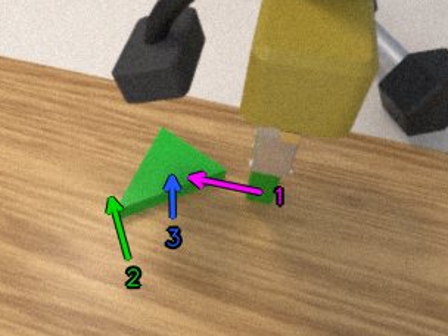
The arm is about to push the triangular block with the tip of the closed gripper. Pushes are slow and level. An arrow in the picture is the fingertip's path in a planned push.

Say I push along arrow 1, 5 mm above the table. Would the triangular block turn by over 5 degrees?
Yes
